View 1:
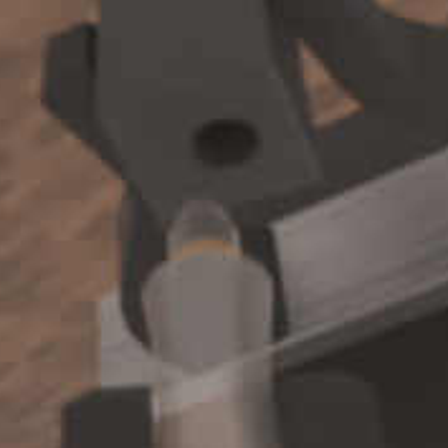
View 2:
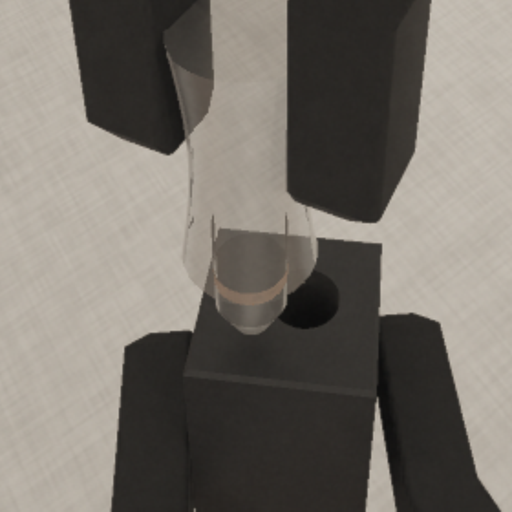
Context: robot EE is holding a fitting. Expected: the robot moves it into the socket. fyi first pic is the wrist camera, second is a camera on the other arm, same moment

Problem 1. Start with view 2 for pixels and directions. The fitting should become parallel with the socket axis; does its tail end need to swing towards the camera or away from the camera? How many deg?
0°
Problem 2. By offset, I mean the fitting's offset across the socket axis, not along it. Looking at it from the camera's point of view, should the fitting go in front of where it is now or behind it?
behind
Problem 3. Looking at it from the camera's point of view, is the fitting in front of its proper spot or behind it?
front
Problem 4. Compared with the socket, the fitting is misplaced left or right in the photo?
Left
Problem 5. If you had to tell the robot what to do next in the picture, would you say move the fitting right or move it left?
I'd say move it right.
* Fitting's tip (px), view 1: (201, 208)
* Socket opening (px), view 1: (225, 143)
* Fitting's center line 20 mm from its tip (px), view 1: (215, 397)
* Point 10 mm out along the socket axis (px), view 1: (234, 227)
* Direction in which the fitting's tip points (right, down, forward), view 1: [-0.08, -0.59, 0.80]
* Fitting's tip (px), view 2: (251, 319)
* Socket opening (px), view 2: (304, 297)
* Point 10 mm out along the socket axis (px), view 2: (306, 225)
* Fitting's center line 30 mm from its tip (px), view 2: (244, 55)
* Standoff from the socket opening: 2.6 mm
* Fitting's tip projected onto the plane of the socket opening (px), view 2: (252, 337)
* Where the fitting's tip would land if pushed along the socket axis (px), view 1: (199, 187)
